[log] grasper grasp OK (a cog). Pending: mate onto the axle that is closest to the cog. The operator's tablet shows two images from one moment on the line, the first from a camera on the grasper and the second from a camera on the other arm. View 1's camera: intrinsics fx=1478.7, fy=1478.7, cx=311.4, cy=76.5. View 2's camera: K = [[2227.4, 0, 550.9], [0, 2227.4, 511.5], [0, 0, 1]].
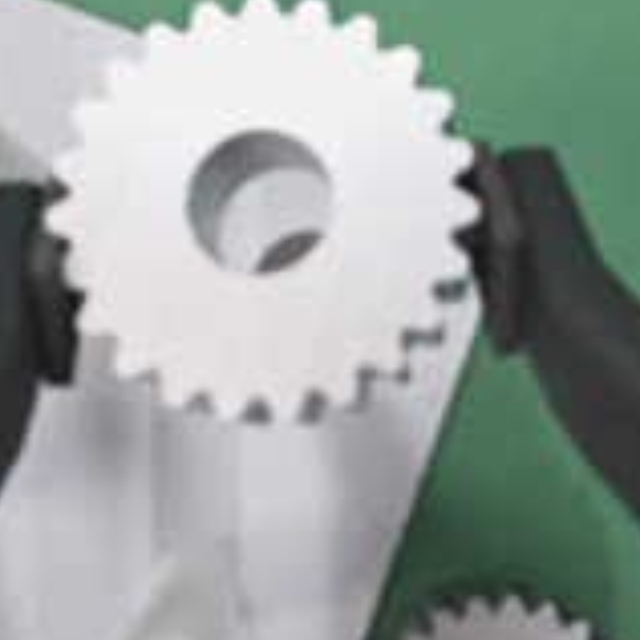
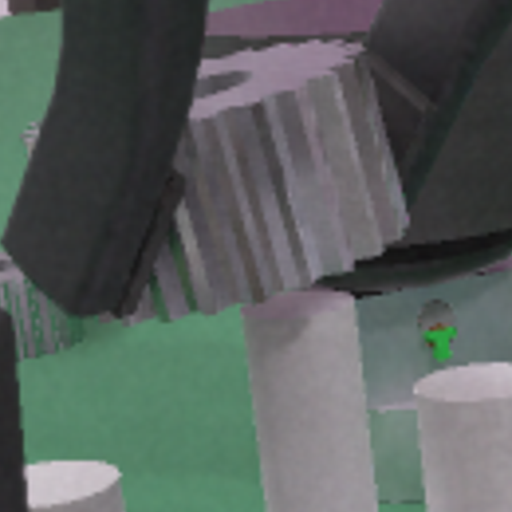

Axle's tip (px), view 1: (310, 290)
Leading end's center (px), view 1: (287, 236)
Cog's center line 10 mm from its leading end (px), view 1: (270, 215)
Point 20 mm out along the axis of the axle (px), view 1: (315, 278)
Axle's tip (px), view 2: (297, 304)
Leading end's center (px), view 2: (243, 262)
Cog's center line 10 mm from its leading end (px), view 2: (213, 158)
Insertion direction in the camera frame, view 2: [0.08, 0.94, 0.33]
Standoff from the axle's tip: 4 mm
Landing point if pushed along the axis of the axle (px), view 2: (249, 305)
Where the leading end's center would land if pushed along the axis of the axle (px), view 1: (286, 240)
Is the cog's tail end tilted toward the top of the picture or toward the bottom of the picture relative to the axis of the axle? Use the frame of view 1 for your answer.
Up
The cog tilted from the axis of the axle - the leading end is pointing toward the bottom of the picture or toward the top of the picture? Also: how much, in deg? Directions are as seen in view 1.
5° down
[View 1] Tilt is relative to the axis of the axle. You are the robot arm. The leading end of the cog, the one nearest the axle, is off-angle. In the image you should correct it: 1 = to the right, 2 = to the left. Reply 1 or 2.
2
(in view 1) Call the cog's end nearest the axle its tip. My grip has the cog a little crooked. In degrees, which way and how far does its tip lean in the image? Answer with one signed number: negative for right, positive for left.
-7°
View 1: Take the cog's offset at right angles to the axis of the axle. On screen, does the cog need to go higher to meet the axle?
No
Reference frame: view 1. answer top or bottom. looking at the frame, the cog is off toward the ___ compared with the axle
top
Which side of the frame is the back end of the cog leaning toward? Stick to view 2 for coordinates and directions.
Left
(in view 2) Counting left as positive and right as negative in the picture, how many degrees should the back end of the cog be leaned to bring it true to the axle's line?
-9°
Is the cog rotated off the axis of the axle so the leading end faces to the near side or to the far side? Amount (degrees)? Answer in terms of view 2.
2° to the far side
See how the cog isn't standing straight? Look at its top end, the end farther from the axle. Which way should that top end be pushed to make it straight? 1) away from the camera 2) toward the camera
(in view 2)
1
